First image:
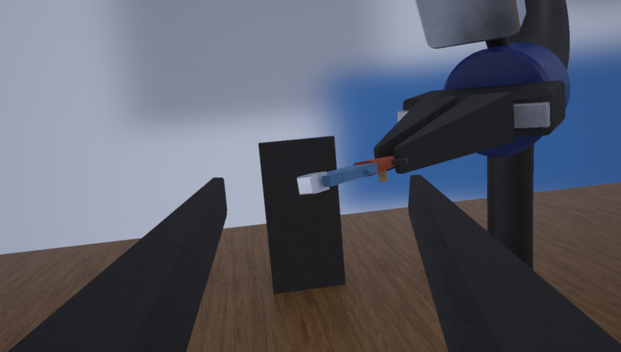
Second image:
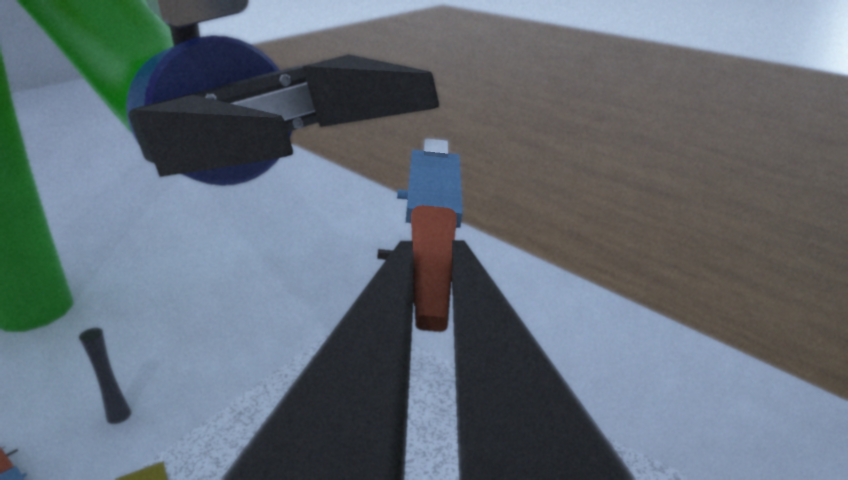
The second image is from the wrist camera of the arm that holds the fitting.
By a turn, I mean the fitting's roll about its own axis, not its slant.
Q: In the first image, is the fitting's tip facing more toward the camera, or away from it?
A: toward
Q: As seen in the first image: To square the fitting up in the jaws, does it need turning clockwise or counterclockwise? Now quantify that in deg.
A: clockwise, 7 degrees
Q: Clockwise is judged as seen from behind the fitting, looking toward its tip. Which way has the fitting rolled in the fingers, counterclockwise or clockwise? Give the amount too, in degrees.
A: clockwise, 7 degrees
